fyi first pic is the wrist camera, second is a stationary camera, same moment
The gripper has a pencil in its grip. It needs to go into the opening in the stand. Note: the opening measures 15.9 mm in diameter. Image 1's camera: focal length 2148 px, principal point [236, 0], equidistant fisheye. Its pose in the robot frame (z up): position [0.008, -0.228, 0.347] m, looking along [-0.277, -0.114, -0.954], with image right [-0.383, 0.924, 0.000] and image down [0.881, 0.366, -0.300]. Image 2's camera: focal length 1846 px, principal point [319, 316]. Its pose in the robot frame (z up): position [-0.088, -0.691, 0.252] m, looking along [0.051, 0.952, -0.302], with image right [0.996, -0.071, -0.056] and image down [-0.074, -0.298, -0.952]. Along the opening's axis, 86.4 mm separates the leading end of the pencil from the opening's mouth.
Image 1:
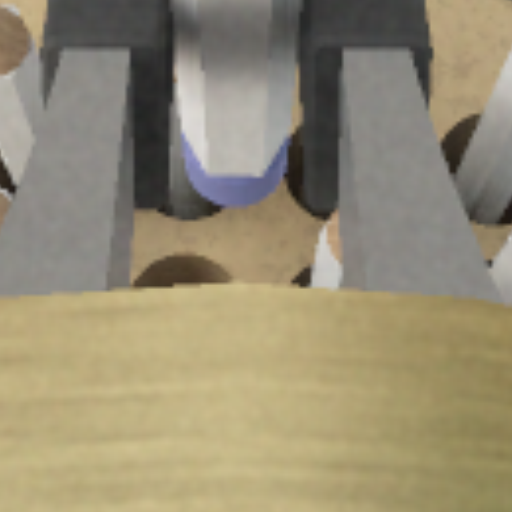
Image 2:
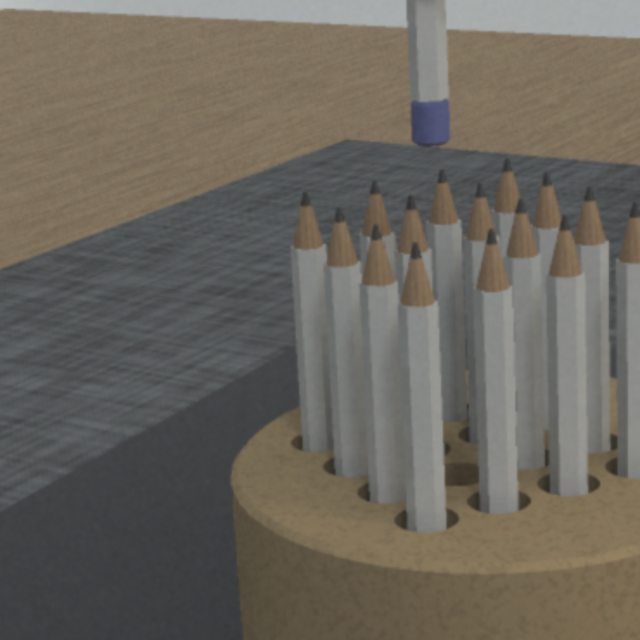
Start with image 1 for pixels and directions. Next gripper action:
Move the pencil 6.7 mm left. Then slide it straight in.
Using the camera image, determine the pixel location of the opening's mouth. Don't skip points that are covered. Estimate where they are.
[184, 312]
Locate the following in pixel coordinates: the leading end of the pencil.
[235, 159]
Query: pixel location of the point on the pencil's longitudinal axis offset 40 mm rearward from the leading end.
[235, 37]
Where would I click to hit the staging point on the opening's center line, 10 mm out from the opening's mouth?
[182, 300]
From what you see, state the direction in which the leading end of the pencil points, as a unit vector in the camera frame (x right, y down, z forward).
[0.00, 0.30, 0.95]
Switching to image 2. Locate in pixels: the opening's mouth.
[458, 474]
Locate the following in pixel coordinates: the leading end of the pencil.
[431, 143]
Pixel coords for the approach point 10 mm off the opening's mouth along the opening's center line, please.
[457, 438]
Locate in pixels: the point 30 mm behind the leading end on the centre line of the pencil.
[426, 22]
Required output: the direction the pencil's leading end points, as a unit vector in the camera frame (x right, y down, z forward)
[0.06, 0.95, 0.30]
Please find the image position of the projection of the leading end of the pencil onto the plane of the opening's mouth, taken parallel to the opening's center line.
[443, 466]
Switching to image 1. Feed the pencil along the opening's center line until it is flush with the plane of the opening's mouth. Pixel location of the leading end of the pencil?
[235, 308]
